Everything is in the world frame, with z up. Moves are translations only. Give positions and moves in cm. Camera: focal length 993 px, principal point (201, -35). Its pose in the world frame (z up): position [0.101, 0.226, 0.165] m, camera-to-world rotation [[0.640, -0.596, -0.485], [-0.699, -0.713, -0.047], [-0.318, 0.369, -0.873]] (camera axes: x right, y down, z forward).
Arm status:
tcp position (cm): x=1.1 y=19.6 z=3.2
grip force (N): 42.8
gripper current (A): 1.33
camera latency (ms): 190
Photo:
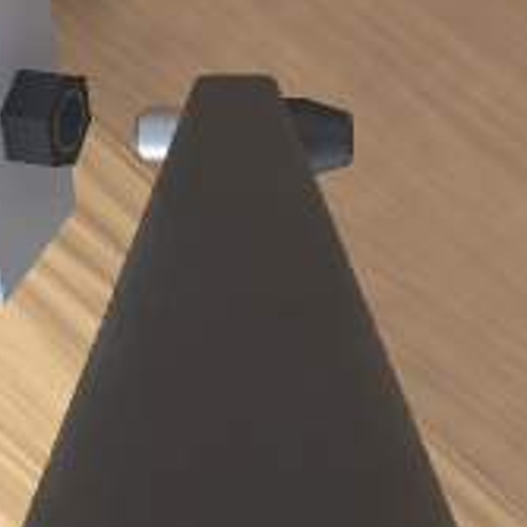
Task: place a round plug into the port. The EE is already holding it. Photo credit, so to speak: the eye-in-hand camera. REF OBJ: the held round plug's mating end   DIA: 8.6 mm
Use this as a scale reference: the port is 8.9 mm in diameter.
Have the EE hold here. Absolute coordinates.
x=1.1 y=19.6 z=3.2

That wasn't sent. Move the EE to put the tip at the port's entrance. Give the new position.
x=0.3 y=20.5 z=3.2
